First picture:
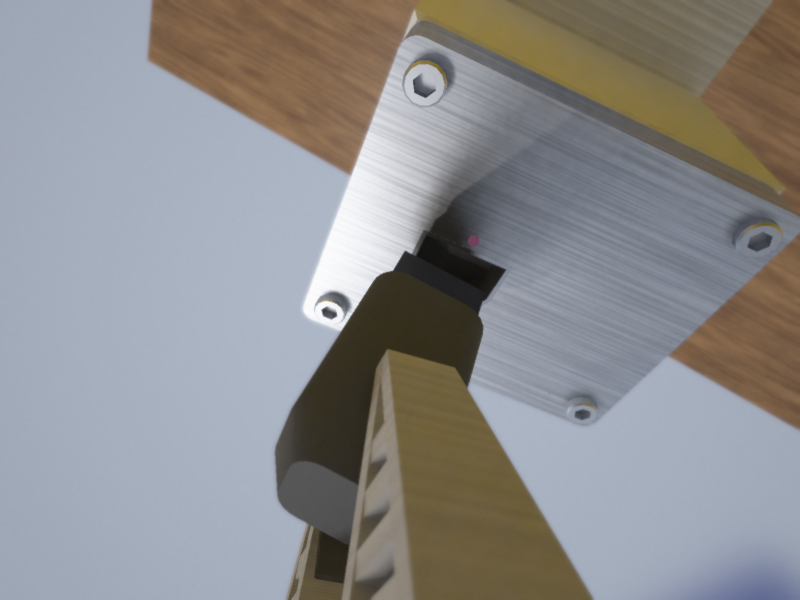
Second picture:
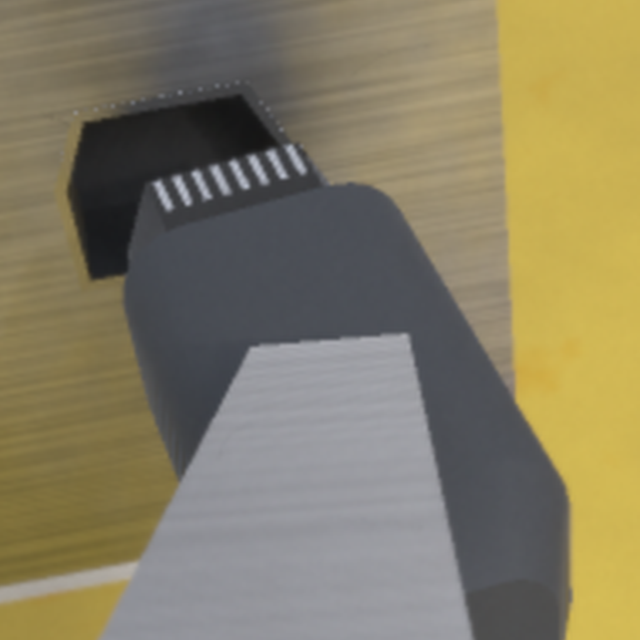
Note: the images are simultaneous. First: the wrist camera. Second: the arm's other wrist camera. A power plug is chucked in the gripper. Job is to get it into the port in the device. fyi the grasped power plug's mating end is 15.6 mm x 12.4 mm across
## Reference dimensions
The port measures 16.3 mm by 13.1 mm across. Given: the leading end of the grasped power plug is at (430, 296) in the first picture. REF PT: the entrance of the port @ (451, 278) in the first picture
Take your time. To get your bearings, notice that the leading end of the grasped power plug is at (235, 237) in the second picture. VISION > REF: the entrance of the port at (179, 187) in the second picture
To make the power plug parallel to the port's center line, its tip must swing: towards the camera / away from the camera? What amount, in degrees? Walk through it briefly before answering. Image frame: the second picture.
Tip at (235, 237)
10 mm back along its center line: (275, 318)
If it were straight, that would be at (252, 323)
The difference has a component of 0.1 px towards the camera
At about 12.16 px/mm, that's 0.1 / 12.16 = 0.0 mm
Its rear end leans asin(0.0 / 10) = 0° that way
=> 0 deg
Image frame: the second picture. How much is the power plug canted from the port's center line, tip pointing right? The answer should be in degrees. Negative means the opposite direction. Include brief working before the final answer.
Tip at (235, 237)
10 mm back along its center line: (275, 318)
If it were straight, that would be at (252, 323)
The difference has a component of 23.1 px right
At about 14.81 px/mm, that's 23.1 / 14.81 = 1.6 mm
Its rear end leans asin(1.6 / 10) = 9° that way, so its tip points left
=> -9
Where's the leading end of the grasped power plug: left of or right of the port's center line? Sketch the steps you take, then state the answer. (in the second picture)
Tip at (235, 237), port at (179, 187)
Gap along the axis ≈ 7.6 mm
Pushed straight in, it lands at (224, 177)
Its miss has a component of 45.8 px right
Scale that way ≈ 13.58 px/mm
Offset = 45.8 / 13.58 = 3.4 mm
=> Right
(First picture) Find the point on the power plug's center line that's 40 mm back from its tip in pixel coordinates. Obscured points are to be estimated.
(349, 475)
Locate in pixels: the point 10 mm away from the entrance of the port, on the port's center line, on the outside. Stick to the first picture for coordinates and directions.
(447, 310)
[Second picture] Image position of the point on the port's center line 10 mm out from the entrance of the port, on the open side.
(192, 268)
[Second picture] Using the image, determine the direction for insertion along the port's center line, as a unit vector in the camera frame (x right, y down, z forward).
[-0.17, -0.76, 0.63]
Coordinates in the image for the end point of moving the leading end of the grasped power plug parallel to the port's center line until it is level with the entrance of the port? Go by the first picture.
(434, 272)
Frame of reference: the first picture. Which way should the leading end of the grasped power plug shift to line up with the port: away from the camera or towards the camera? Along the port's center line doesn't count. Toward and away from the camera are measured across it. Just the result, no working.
Away
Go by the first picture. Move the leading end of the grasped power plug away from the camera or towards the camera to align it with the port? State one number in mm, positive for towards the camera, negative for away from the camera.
-0.8
